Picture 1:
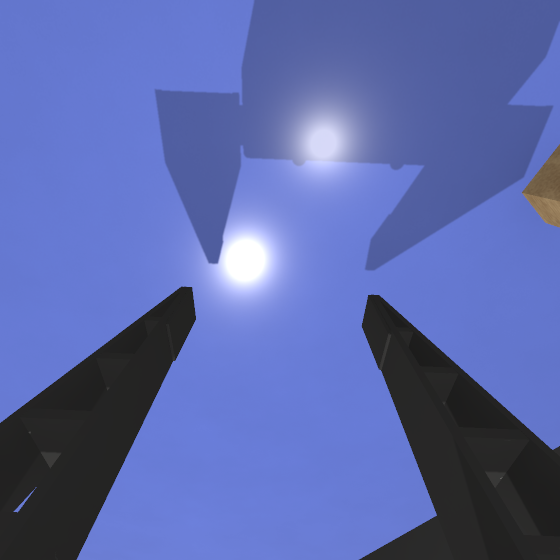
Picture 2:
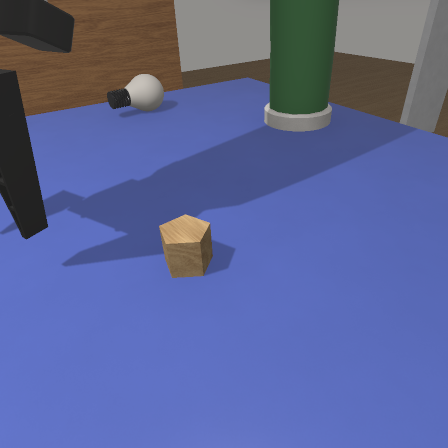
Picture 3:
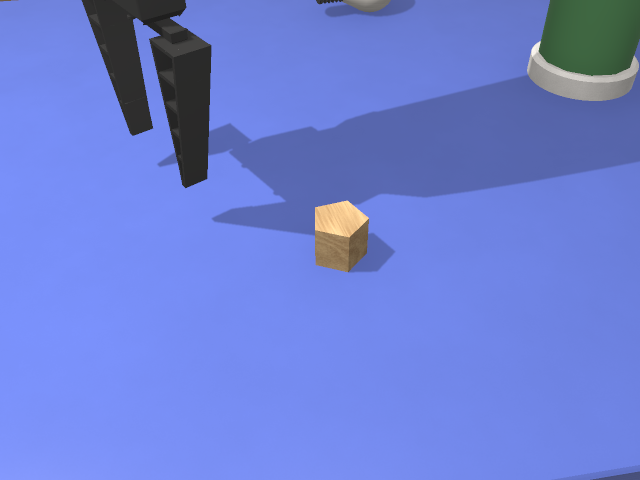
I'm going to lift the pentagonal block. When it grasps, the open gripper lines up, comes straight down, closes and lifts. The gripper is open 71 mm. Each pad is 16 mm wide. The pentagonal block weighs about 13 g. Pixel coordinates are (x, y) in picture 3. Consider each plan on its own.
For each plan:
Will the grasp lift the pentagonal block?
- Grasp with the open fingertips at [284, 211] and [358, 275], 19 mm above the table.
No.
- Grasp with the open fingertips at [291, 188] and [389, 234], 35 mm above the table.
No.
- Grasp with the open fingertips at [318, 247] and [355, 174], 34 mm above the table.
No.
